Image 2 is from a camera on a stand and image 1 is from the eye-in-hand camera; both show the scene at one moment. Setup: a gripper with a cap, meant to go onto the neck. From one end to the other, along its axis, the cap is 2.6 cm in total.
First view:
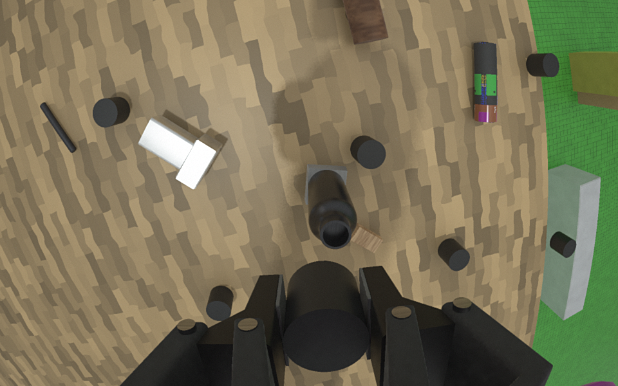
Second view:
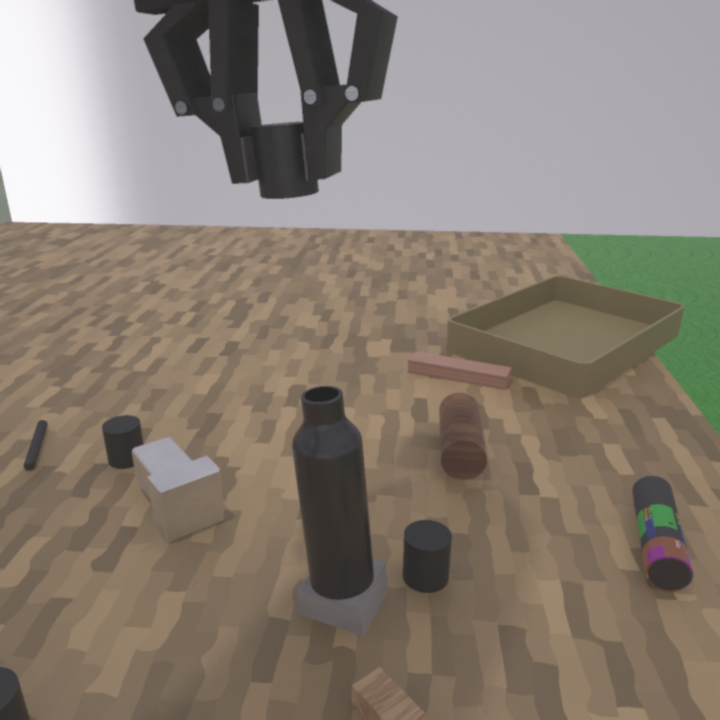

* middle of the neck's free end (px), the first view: (335, 235)
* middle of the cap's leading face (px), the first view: (322, 290)
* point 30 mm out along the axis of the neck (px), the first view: (340, 260)
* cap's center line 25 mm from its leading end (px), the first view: (326, 340)
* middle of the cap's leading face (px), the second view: (289, 194)
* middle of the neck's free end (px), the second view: (321, 394)
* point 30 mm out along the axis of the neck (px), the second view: (313, 325)
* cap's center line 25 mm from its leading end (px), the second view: (281, 126)
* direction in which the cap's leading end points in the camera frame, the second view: [0.08, 0.92, 0.38]
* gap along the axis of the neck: 79 mm
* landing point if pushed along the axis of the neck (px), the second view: (311, 377)
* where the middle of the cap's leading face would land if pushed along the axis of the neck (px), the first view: (316, 209)
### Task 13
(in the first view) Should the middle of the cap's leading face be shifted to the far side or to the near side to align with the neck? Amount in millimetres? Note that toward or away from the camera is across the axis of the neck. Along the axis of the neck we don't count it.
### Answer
far side, 16 mm
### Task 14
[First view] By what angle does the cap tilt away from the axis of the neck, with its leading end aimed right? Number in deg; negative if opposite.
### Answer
0
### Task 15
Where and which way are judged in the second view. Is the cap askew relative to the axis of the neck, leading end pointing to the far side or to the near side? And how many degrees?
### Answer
0°
